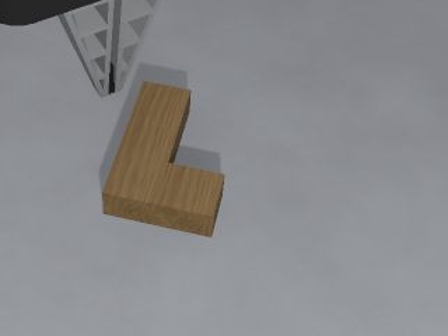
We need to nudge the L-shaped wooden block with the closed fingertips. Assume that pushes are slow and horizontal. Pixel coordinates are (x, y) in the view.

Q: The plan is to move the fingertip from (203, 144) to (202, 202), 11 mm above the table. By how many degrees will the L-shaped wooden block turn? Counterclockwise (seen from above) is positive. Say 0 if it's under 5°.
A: -27
